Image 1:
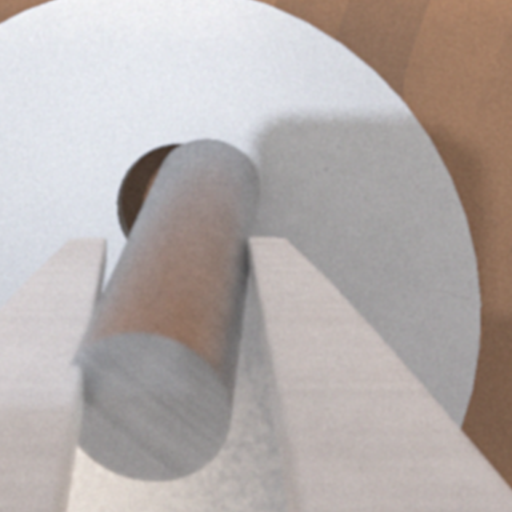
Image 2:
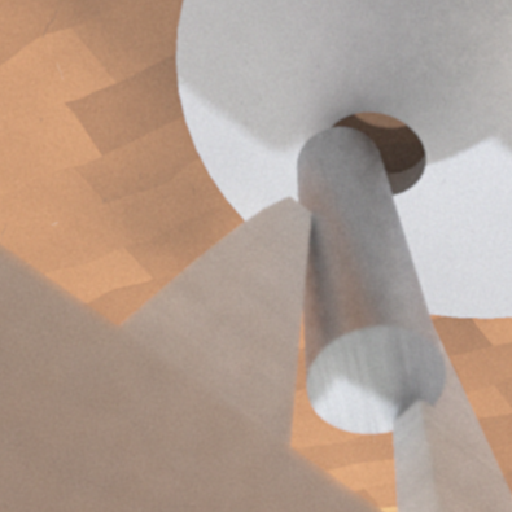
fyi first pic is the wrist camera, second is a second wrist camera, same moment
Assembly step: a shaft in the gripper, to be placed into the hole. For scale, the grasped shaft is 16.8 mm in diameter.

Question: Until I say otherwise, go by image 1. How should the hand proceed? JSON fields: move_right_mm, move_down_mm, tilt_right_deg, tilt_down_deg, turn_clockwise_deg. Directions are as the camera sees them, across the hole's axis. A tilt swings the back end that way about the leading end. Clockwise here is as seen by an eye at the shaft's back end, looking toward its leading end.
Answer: {"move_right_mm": -5.1, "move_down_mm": 3.4, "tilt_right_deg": 6, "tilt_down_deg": -19, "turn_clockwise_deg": 0}
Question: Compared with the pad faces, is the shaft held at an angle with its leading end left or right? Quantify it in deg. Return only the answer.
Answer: Right, 8.3°
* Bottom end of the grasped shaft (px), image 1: [208, 187]
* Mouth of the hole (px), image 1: [178, 205]
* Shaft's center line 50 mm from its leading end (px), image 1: [156, 365]
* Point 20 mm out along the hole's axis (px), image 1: [172, 216]
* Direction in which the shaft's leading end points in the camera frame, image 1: [0.14, -0.28, 0.95]
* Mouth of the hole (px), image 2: [374, 156]
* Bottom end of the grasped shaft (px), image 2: [339, 166]
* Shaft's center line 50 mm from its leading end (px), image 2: [369, 340]
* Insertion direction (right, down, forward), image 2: [0.20, -0.56, 0.80]
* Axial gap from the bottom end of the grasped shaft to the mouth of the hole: 5.3 mm
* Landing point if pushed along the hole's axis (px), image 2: [344, 150]
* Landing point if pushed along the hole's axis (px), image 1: [208, 185]
